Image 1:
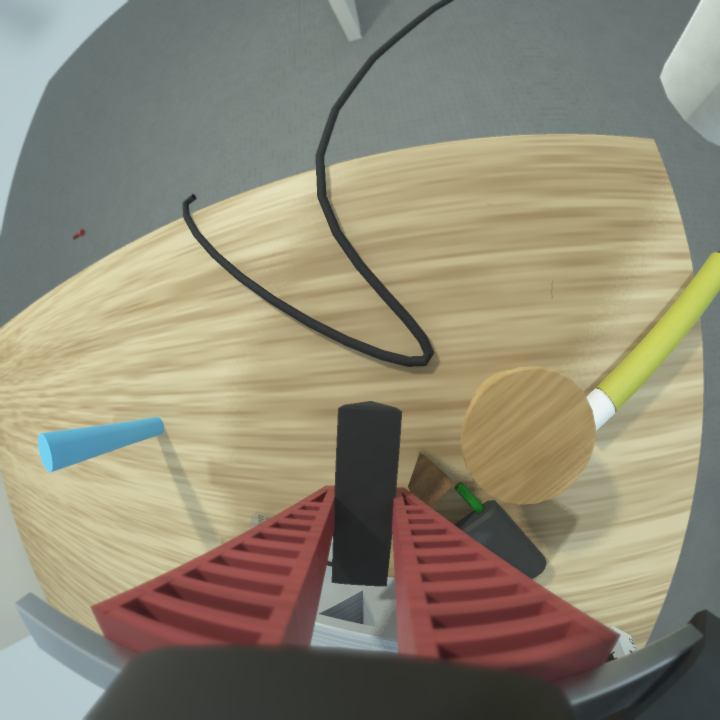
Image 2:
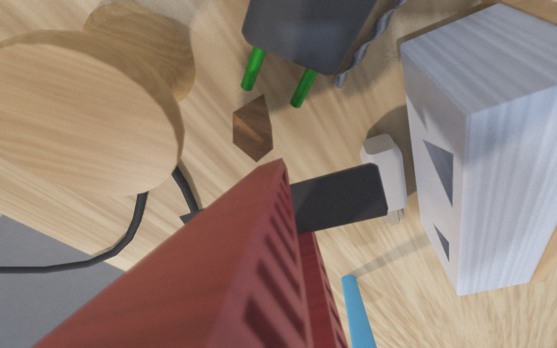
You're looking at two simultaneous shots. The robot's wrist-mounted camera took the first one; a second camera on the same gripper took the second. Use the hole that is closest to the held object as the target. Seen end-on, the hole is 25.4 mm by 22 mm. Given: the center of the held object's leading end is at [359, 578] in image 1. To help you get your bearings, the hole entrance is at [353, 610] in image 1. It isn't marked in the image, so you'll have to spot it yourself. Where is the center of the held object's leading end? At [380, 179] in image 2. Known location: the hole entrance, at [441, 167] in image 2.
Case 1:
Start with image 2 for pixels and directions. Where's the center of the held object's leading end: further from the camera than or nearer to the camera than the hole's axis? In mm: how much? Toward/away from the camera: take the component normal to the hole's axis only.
nearer, 1 mm
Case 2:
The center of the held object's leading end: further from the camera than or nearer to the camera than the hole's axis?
nearer
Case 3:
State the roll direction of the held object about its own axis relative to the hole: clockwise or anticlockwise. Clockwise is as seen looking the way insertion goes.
anticlockwise
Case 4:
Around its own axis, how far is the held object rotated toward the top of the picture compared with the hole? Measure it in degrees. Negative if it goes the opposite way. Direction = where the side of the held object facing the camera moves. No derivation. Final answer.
+14
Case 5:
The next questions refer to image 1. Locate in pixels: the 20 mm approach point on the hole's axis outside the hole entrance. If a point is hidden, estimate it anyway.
[353, 575]
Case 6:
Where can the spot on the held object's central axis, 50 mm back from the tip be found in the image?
[367, 462]
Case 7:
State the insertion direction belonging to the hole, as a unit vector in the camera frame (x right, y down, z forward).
[-0.02, 1.00, 0.04]
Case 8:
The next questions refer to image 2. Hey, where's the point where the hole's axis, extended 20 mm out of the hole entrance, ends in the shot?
[378, 186]
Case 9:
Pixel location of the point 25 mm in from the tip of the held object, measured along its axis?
[307, 198]
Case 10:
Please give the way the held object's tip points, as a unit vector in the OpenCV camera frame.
[0.93, -0.27, -0.26]
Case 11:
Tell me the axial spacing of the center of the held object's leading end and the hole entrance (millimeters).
19 mm
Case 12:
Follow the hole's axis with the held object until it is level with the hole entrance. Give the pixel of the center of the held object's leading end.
[440, 160]
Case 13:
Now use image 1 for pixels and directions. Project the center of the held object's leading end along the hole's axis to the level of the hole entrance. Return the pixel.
[358, 610]
